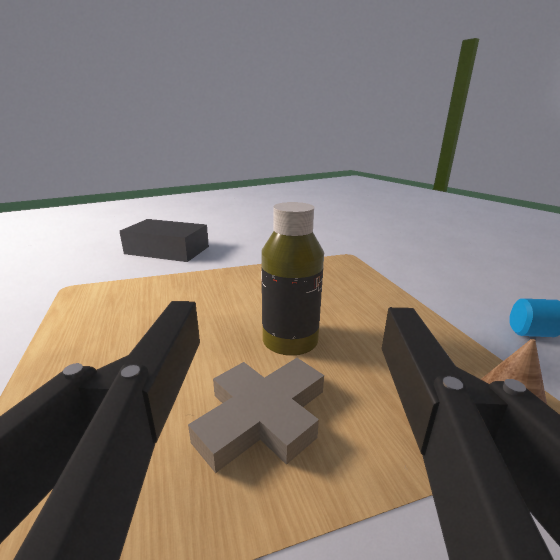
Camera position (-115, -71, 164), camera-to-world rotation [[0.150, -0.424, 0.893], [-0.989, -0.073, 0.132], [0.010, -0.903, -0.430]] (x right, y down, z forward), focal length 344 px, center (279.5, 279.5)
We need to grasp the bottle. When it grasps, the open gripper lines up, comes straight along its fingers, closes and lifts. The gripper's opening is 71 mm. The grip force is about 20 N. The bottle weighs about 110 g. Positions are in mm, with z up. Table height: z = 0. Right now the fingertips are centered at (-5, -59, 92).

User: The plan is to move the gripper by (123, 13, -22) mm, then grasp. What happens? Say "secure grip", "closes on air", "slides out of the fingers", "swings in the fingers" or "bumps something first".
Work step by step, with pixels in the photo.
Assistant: Open fingertips: (244, 257) and (341, 260)
Their height above the table: 70 mm
Way in: clear.
The fingers overlap it by 23 mm from their tips.
Width at the pads: 45 mm
Once gripped, the pads press on it head-on.
Weight: about 110 g
Center of mass: (291, 286)
The pads can hold that.
Answer: secure grip

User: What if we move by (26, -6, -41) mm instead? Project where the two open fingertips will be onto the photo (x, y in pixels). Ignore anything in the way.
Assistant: (235, 366) and (379, 371)

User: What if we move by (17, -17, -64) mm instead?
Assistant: (254, 416) and (398, 422)

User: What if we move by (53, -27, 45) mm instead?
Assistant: (287, 181) and (445, 184)

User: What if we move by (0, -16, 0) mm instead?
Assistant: (238, 327) and (429, 333)
